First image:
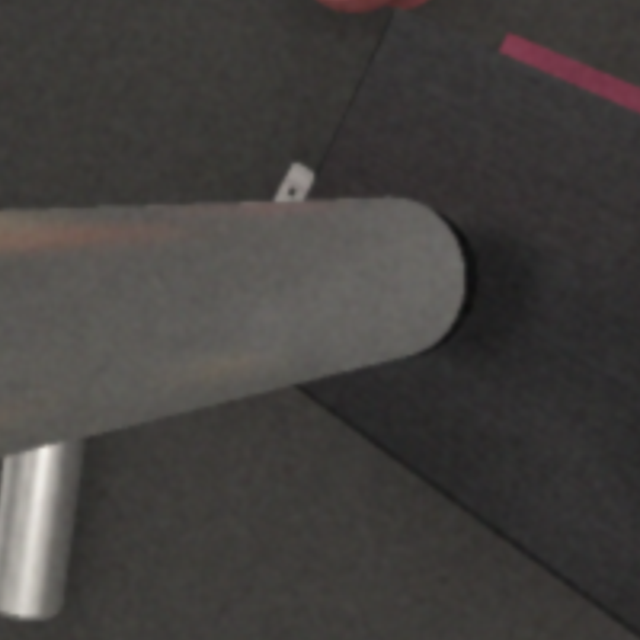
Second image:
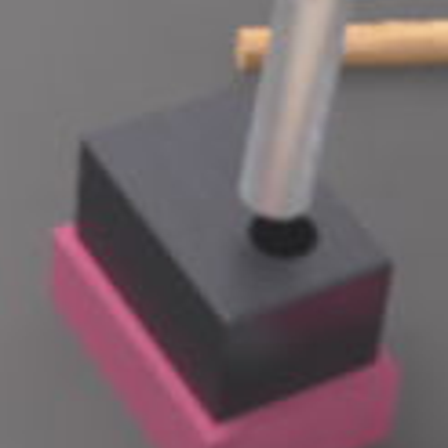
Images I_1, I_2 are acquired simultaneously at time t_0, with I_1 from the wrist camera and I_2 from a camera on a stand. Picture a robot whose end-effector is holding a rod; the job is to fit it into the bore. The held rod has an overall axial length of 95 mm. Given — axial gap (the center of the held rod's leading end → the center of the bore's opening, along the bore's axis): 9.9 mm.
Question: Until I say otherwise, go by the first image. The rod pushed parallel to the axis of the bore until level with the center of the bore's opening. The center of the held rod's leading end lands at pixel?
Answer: (436, 282)

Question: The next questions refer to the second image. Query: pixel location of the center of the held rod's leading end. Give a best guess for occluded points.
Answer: (274, 201)

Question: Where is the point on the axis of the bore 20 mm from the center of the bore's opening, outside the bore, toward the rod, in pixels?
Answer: (290, 180)

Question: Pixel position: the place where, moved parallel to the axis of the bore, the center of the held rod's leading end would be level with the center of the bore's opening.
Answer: (270, 227)

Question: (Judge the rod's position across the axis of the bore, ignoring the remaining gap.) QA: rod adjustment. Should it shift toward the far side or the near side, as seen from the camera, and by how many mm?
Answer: Near side, 1.8 mm

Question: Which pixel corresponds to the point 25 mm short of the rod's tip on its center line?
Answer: (288, 126)

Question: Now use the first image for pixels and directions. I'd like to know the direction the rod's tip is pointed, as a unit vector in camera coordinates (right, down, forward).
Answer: [0.63, -0.14, 0.76]

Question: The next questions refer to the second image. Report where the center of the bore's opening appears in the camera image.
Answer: (283, 233)

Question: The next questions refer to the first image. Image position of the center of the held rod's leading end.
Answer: (399, 276)

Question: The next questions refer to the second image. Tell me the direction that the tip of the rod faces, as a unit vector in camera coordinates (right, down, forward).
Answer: [-0.13, 0.86, 0.49]

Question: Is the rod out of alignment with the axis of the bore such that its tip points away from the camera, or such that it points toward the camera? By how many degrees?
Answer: 8° toward

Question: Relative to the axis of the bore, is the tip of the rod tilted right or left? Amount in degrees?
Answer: 3° left

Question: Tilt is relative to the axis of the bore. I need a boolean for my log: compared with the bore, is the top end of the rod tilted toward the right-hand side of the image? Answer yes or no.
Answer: yes

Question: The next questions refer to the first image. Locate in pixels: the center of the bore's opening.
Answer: (408, 282)

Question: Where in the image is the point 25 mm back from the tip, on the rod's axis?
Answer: (285, 293)

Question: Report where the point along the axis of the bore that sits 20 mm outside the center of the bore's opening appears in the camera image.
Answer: (326, 269)
